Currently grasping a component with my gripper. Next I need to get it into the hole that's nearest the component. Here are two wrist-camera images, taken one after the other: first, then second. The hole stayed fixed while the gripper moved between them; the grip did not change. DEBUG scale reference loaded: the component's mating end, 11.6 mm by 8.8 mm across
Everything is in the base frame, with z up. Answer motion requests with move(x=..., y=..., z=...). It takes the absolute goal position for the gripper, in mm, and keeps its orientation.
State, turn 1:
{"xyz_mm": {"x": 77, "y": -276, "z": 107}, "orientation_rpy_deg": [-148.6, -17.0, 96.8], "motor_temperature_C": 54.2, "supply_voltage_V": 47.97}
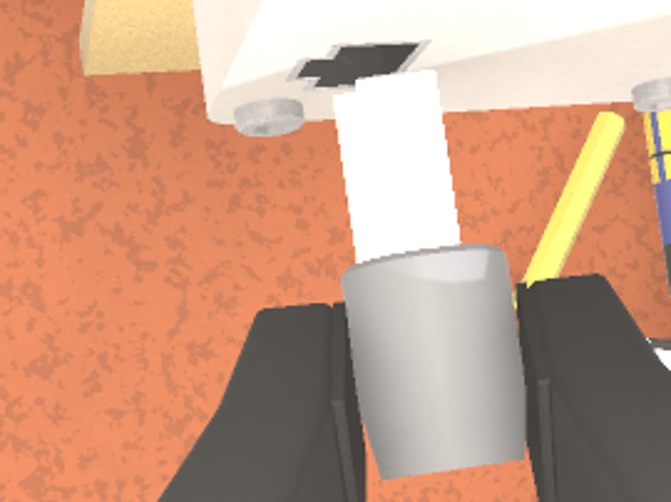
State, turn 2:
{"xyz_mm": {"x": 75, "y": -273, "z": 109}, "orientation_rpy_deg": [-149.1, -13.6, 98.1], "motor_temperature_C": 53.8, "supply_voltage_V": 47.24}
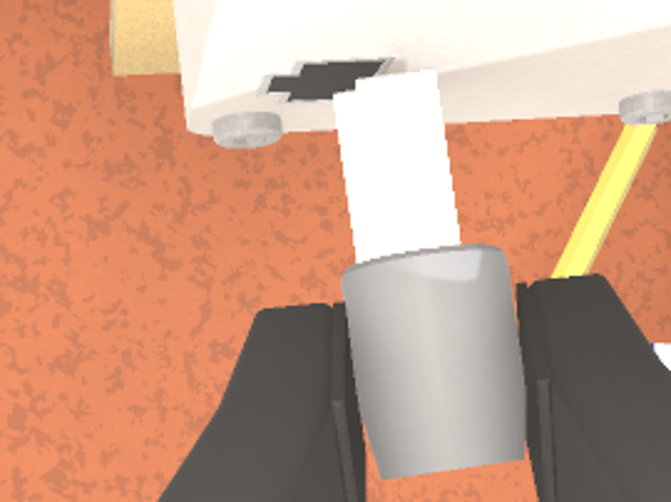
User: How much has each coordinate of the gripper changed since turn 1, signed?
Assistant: {"x": -2, "y": 3, "z": 2}

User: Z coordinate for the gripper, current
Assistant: 109
